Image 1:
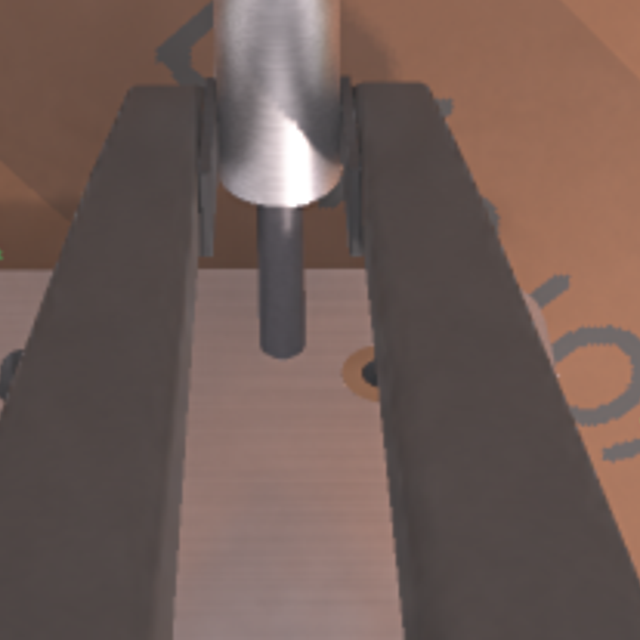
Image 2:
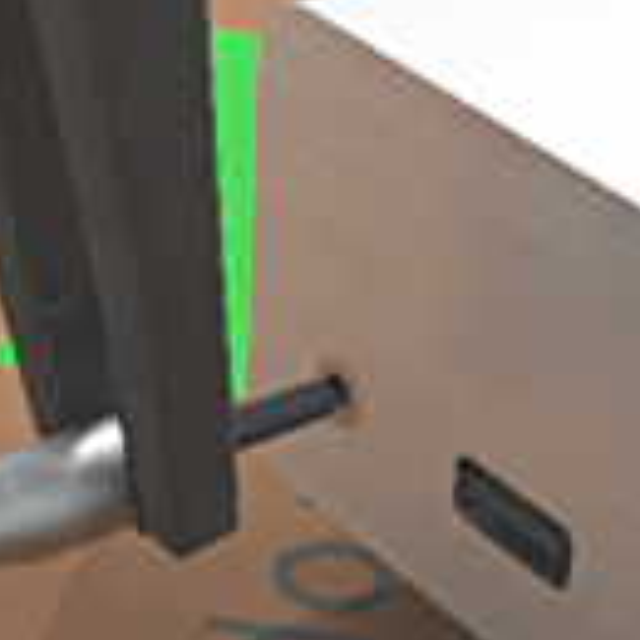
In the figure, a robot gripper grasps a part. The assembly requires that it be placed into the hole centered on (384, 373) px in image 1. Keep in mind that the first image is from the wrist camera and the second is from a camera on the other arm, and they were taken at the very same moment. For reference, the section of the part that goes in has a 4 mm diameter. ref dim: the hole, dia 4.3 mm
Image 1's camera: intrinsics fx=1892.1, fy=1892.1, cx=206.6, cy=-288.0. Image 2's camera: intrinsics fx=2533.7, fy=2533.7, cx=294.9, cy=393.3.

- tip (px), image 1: [282, 349]
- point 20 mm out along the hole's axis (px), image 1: [385, 186]
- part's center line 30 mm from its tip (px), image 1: [277, 42]
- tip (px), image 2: [326, 396]
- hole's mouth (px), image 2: [338, 392]
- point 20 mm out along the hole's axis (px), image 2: [174, 452]
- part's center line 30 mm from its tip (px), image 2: [59, 495]
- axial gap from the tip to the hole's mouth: 8.9 mm
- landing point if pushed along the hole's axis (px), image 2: [399, 369]
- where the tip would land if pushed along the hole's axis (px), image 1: [284, 432]
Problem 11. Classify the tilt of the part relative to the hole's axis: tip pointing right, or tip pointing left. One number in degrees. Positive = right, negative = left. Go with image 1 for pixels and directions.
0
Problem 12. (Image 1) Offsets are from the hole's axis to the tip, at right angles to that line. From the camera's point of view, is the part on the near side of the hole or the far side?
The near side.
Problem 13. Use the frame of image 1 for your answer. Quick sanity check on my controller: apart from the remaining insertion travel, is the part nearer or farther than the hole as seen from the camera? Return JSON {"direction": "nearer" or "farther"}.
{"direction": "nearer"}
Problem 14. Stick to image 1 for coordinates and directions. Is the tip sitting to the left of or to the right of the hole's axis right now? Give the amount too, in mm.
left, 9.0 mm
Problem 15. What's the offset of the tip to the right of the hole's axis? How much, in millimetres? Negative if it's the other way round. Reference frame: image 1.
-9.0
